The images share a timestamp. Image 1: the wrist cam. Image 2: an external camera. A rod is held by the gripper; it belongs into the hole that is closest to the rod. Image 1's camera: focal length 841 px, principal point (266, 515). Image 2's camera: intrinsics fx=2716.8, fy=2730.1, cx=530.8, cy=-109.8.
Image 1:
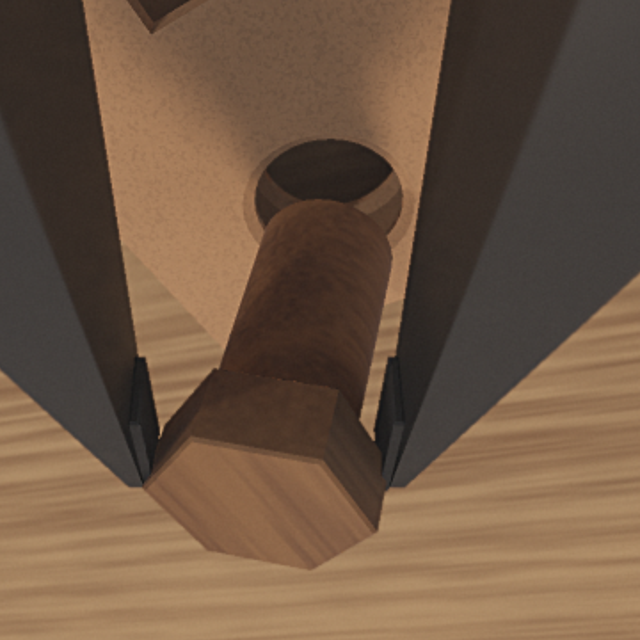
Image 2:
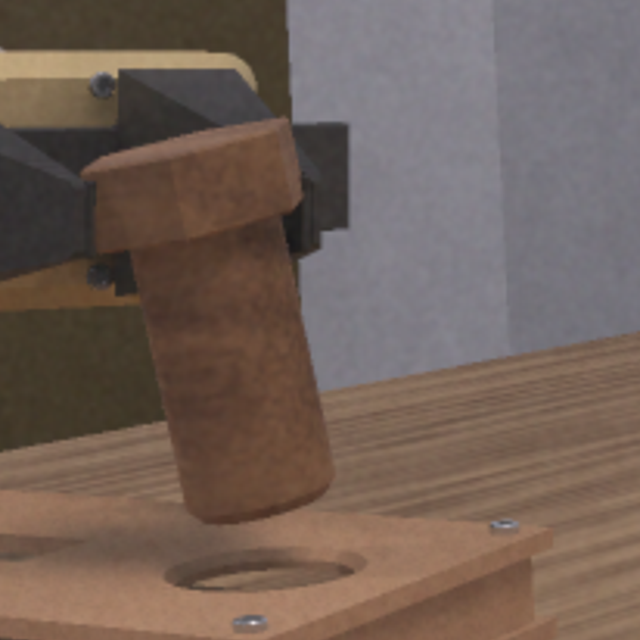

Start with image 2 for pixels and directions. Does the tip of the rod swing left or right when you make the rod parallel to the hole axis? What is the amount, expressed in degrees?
Left, 10 degrees
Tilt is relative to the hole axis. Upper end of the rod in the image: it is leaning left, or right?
left
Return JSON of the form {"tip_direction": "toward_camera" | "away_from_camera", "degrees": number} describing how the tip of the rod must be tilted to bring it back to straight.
{"tip_direction": "toward_camera", "degrees": 2}
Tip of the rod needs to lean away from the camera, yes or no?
No
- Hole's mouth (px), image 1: (328, 209)
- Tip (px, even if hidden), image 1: (328, 248)
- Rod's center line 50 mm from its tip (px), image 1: (266, 479)
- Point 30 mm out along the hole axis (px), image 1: (324, 337)
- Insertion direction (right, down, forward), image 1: [0.05, -0.87, 0.49]
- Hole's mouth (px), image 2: (265, 568)
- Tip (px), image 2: (264, 504)
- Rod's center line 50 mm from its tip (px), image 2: (193, 180)
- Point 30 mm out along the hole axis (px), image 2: (256, 368)
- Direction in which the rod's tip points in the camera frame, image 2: [0.21, 0.98, 0.01]
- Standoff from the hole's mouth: 10 mm
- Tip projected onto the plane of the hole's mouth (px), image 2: (267, 568)
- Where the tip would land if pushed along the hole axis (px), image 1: (329, 210)
